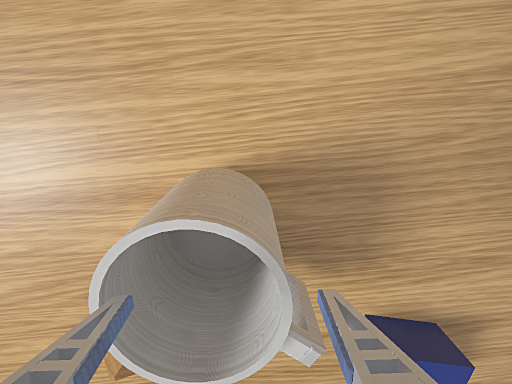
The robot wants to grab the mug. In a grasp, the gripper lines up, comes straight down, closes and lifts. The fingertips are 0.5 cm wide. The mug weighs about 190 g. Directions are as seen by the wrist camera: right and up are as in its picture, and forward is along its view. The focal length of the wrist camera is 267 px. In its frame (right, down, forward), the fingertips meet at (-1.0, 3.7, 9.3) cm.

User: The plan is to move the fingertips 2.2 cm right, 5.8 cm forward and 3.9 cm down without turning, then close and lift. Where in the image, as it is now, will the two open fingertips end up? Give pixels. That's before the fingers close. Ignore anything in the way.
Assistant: (219, 326) and (331, 323)

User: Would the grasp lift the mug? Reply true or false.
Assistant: false
